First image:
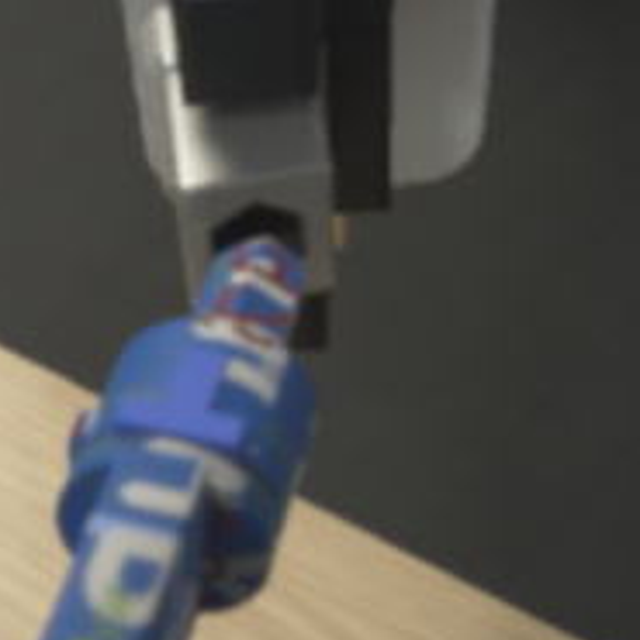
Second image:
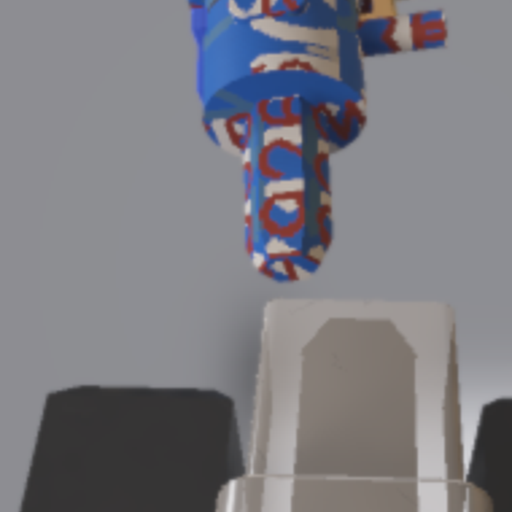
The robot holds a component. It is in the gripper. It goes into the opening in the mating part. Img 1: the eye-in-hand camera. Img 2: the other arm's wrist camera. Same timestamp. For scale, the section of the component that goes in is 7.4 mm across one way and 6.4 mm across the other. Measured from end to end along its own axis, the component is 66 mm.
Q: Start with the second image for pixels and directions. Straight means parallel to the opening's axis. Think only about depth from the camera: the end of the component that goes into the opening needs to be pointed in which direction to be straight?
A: Toward the camera

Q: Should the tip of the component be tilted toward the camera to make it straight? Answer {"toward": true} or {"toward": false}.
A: {"toward": true}

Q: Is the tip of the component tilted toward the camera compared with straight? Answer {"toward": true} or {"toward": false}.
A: {"toward": false}

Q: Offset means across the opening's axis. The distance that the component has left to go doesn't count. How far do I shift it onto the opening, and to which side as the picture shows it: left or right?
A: 5.8 mm to the right

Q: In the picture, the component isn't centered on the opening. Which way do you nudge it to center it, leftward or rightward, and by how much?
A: Rightward, 5.8 mm

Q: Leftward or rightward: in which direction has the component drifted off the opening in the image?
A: Leftward

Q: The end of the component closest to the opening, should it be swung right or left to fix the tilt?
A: It should be swung left.

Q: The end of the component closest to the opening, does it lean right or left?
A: It leans right.
